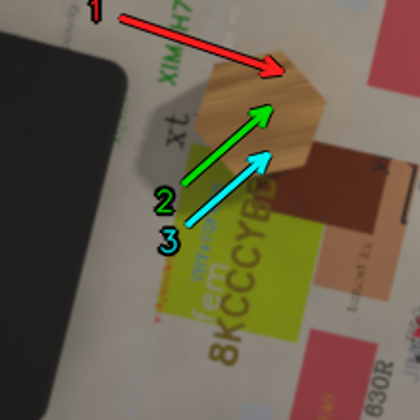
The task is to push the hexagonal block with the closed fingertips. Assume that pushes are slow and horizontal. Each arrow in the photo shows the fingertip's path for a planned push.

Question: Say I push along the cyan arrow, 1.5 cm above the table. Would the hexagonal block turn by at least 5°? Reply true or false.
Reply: true
